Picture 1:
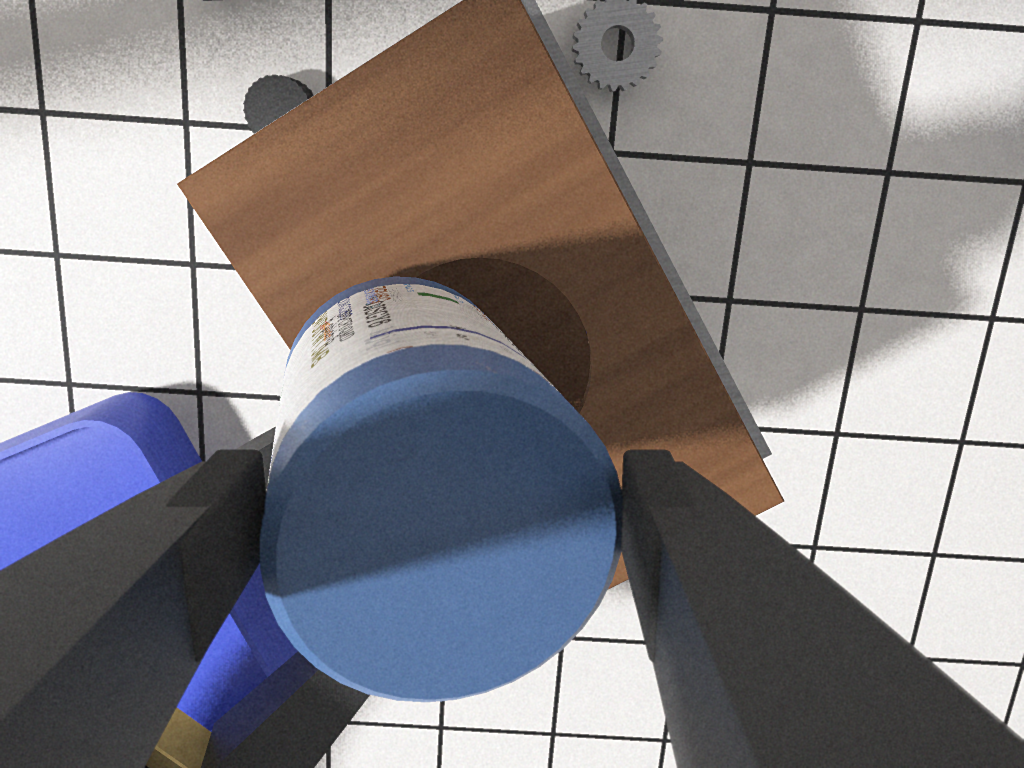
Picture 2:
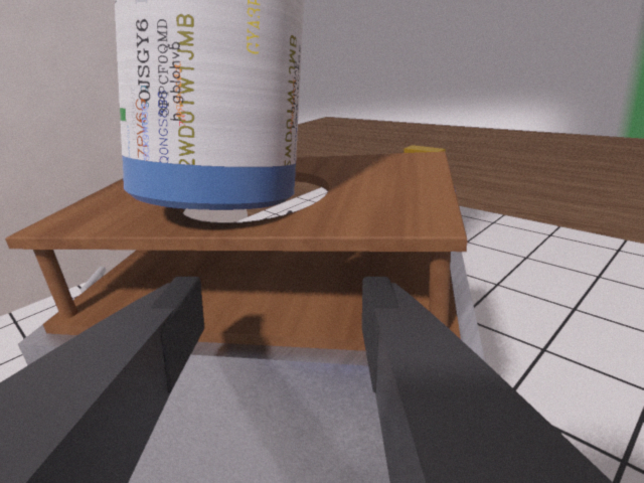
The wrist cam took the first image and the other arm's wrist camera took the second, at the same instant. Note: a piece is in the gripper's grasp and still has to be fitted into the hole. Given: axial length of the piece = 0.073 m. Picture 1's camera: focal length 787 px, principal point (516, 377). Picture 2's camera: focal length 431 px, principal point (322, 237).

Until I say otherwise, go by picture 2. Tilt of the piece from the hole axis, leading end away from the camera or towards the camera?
towards
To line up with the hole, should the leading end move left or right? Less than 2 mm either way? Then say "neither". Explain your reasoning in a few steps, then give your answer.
Leading end at (213, 195), hole at (255, 193)
Gap along the axis ≈ 5.2 mm
Pushed straight in, it lands at (216, 211)
Its miss has a component of 41.7 px left
Scale that way ≈ 3.28 px/mm
Offset = 41.7 / 3.28 = 12.7 mm
So: right
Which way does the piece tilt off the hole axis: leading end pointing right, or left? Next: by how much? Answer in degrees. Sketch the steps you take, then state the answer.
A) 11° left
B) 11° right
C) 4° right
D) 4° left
Leading end at (213, 195)
30 mm back along its center line: (213, 86)
If it were straight, that would be at (190, 86)
The difference has a component of 22.2 px right
At about 3.83 px/mm, that's 22.2 / 3.83 = 5.8 mm
Its rear end leans asin(5.8 / 30) = 11° that way, so its leading end points left
So: A
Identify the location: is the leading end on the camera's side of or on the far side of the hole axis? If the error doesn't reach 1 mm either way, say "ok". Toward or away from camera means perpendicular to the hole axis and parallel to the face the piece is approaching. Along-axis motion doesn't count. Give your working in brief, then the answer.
Picture 2: leading end at (213, 195), hole at (255, 193)
Picture 1: leading end at (399, 385), hole at (481, 368)
Let g be the gap along the axis, d the offset away from picture 2's camera, and s the offset to the right in picture 2
s ≈ -12.7 mm
In picture 2 it looks 1.2 mm out along the axis: 0.95 g + 0.3 d + 0.01 s = 1.2
In picture 1 it looks 6.2 mm out along the axis: 0.28 g - 0.86 d + 0.42 s = 6.2
Solving: g = 5.1 mm, d = -11.7 mm
So: camera's side
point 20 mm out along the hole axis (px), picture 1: (476, 396)
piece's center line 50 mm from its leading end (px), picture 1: (430, 480)
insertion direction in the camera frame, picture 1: [0.00, -0.29, 0.96]
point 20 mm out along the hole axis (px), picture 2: (245, 131)
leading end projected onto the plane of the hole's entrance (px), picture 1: (402, 378)
